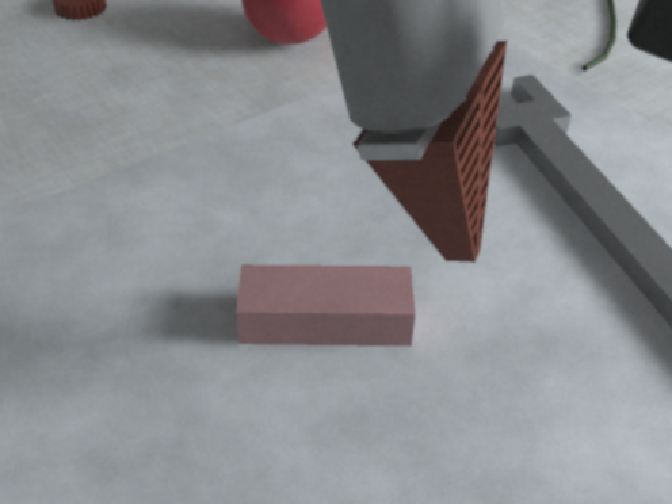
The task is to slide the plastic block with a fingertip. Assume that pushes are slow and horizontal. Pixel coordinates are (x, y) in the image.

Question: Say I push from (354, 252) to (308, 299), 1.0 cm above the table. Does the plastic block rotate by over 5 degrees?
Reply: Yes.
